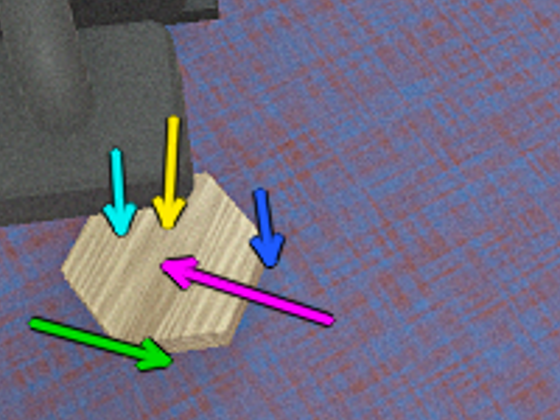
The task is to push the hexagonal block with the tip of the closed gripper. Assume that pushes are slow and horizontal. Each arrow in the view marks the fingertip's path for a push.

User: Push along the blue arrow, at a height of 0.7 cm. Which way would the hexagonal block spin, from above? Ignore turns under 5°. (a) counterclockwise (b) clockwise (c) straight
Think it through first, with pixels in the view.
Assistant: The push goes from (260, 192) to (270, 261).
In the view, it goes mostly down.
The center of mass is at (167, 263).
The push's line passes right of the center of mass.
Pushing down, right of the center of mass, turns it clockwise.
Answer: b
